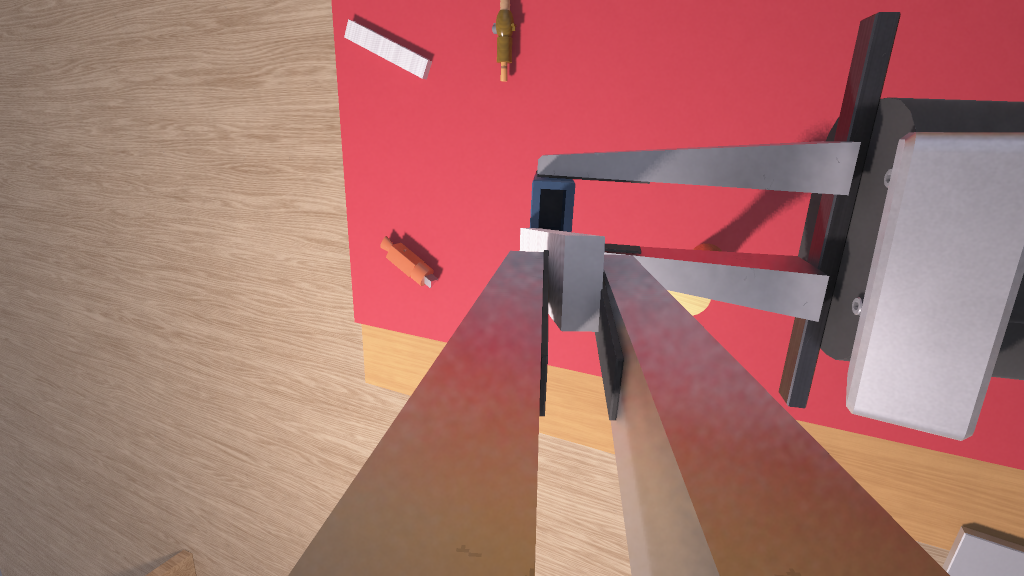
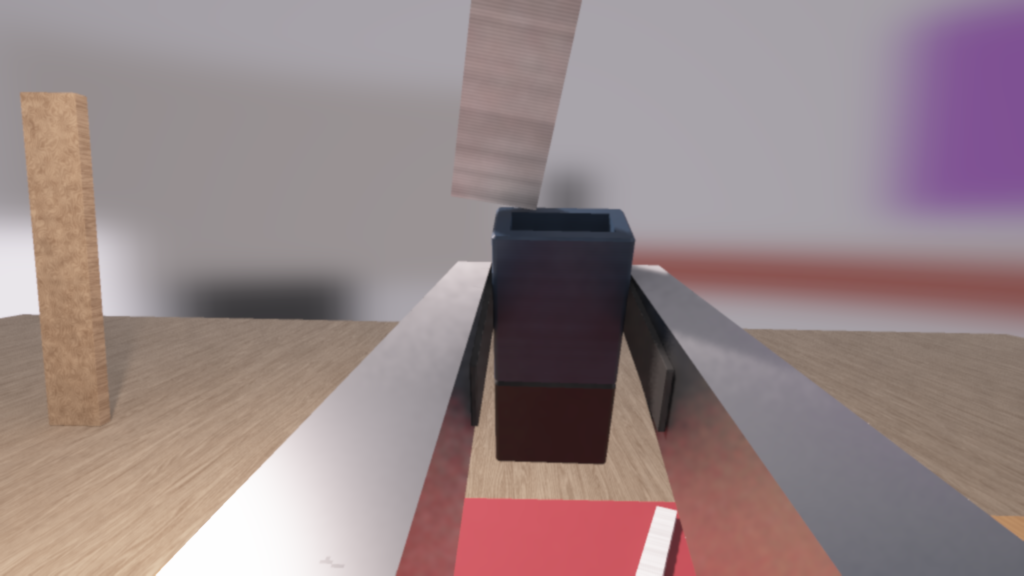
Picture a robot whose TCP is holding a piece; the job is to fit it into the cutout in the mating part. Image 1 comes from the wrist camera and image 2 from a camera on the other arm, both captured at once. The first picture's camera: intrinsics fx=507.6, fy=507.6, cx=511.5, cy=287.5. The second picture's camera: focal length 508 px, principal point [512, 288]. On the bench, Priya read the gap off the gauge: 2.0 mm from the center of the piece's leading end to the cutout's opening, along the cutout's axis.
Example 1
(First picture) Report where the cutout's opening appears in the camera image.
[551, 215]

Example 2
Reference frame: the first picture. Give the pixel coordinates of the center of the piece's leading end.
[529, 250]

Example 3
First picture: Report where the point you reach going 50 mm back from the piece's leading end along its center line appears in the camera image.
[551, 264]

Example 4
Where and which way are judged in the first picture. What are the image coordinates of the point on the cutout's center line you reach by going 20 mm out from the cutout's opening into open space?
[551, 227]

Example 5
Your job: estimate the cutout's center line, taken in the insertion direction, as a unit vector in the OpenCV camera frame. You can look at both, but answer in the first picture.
[0.07, -0.29, 0.95]

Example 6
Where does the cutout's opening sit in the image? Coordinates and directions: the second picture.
[561, 221]

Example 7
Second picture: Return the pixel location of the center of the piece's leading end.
[494, 195]

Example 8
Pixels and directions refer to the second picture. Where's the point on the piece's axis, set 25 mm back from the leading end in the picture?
[521, 30]

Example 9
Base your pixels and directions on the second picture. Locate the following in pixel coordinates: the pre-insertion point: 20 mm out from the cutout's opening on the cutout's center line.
[568, 84]

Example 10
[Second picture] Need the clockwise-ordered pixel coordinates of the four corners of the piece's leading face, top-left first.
[455, 180], [535, 194], [536, 210], [450, 196]

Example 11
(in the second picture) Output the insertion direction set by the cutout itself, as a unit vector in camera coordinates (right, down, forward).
[0.00, 0.87, 0.49]

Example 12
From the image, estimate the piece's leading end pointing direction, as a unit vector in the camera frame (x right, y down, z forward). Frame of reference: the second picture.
[-0.16, 0.79, 0.59]

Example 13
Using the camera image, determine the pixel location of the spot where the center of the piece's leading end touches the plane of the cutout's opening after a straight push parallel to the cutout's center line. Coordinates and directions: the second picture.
[494, 206]

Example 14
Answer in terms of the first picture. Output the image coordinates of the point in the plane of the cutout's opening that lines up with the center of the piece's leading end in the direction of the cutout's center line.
[529, 249]

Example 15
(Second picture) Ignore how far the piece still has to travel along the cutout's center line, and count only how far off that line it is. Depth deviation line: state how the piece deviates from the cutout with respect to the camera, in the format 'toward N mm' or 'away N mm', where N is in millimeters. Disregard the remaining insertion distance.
away 6 mm

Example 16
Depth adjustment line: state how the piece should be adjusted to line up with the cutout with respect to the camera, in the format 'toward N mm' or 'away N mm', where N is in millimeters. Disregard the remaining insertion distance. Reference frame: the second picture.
toward 6 mm

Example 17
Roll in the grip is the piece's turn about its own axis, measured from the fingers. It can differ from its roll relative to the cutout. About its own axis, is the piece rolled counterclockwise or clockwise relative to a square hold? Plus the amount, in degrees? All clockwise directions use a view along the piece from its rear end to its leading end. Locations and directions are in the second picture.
0 deg

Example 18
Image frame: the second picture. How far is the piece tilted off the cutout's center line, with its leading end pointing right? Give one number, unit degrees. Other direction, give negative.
-10

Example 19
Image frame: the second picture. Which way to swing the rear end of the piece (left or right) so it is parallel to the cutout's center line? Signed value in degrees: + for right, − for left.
-10

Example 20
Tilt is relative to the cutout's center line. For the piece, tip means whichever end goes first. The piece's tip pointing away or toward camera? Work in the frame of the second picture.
away

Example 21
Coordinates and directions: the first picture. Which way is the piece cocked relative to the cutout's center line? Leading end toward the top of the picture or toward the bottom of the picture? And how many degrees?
down, 9 deg

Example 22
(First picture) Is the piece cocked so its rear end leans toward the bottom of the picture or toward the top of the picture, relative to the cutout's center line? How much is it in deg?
up, 9 deg
